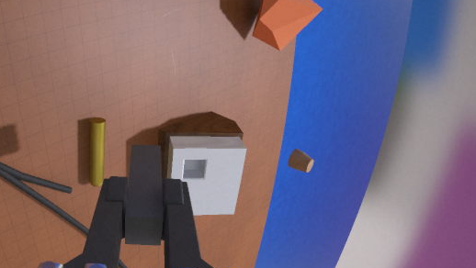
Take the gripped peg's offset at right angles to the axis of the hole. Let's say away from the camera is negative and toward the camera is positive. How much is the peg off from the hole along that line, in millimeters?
+48.7 mm
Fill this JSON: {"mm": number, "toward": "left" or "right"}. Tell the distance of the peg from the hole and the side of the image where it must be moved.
{"mm": 26.2, "toward": "right"}
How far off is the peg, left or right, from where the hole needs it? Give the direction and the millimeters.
26.2 mm left
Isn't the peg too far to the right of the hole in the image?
No
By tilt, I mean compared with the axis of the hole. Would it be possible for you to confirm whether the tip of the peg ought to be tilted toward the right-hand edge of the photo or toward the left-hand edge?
It ought to be tilted toward the left-hand edge.
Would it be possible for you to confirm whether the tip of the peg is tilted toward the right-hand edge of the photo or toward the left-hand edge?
It is tilted toward the right-hand edge.
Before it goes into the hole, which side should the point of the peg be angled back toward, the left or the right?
It should be angled back toward the left.
